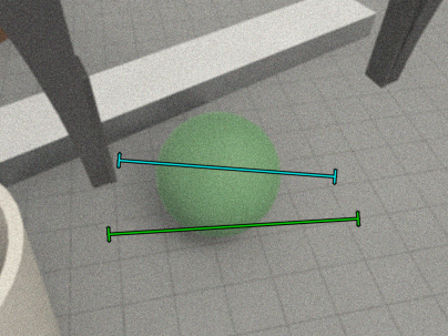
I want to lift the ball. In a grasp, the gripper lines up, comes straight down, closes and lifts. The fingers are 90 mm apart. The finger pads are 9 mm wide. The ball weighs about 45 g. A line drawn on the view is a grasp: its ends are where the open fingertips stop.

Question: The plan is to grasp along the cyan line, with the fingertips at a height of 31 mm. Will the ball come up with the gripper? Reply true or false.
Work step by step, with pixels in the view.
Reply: Open fingertips: (119, 160) and (334, 176)
Way in: clear.
The fingers overlap it by 22 mm from their tips.
Width at the pads: 50 mm
Once gripped, the pads press on it about 10° from head-on.
Weight: about 45 g
Center of mass: (218, 174), 1 mm horizontally from the middle of where it's gripped
The pads can hold that.
Answer: true
